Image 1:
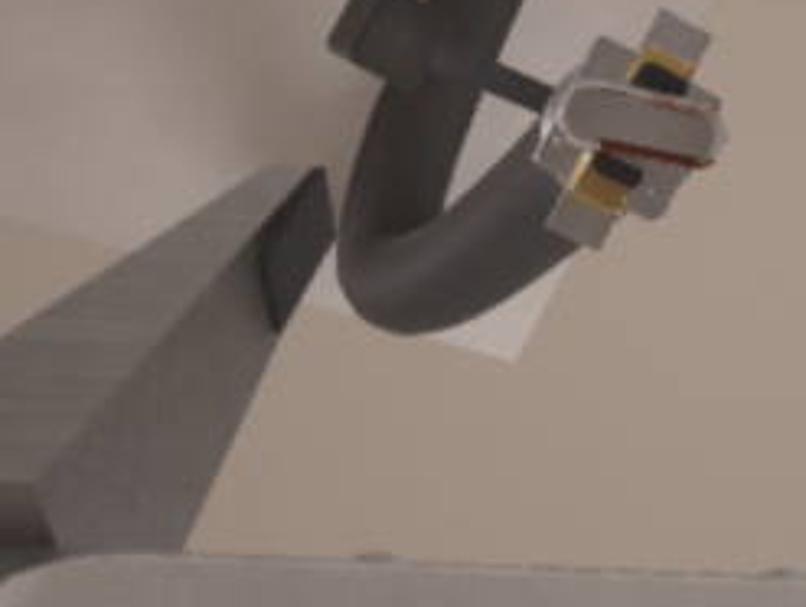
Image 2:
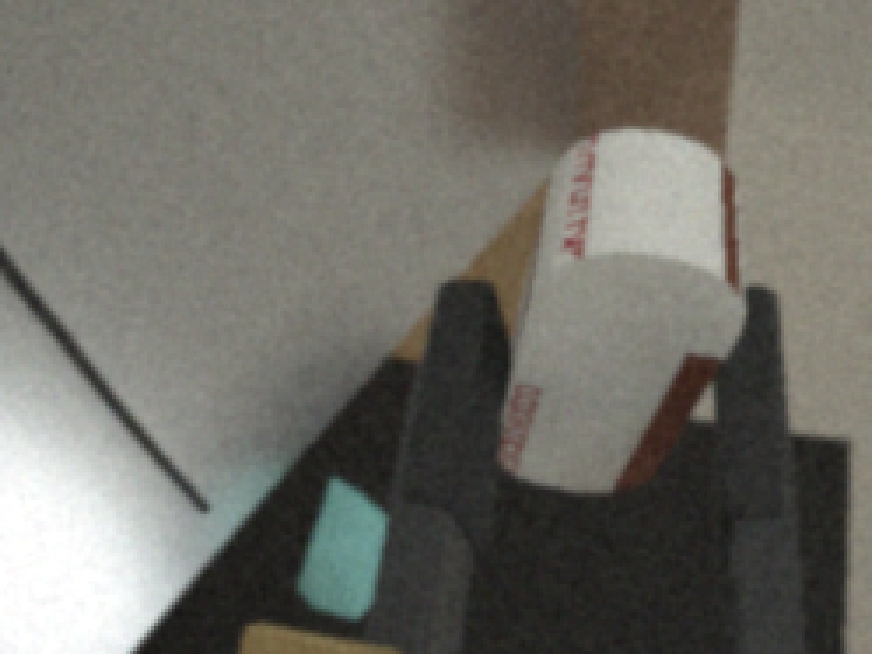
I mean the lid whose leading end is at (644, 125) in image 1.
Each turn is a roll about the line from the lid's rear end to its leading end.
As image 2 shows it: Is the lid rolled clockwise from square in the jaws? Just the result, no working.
yes
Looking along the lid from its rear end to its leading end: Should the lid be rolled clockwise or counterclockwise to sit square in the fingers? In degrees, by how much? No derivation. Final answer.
16° counterclockwise
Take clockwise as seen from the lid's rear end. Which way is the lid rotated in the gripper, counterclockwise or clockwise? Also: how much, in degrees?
16° clockwise
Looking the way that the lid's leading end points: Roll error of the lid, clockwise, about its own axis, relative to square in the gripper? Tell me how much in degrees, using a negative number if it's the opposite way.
16
